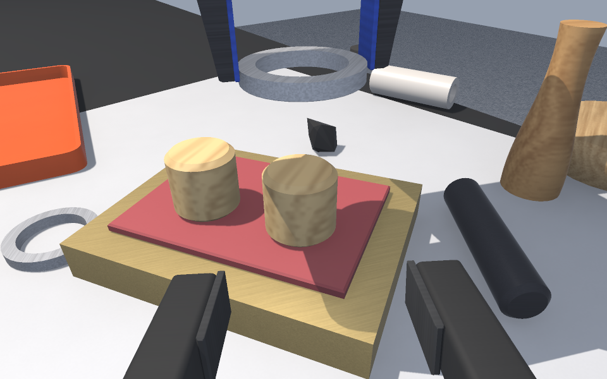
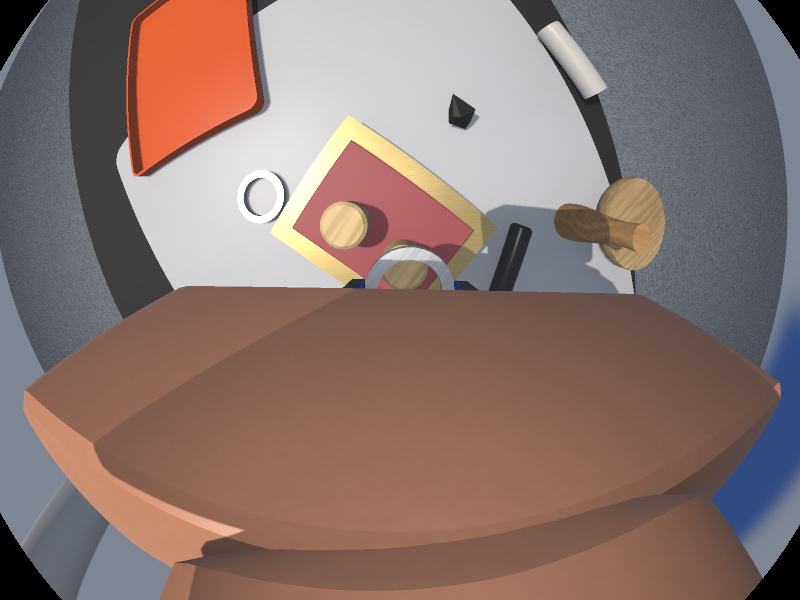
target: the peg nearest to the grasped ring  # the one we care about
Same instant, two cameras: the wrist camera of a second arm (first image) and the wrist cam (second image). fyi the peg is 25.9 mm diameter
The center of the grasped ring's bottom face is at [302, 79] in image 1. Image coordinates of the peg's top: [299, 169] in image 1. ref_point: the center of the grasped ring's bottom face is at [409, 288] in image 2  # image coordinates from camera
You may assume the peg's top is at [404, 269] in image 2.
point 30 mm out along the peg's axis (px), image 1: [298, 81]
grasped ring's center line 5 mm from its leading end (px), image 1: [302, 62]
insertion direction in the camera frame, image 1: [0.01, 0.84, 0.54]
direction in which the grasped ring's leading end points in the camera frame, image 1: [0.02, 0.84, 0.54]
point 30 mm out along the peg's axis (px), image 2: [406, 286]
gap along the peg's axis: 30.7 mm
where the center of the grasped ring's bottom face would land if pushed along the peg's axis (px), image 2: [406, 270]
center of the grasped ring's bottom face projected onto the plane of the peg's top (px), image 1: [303, 169]
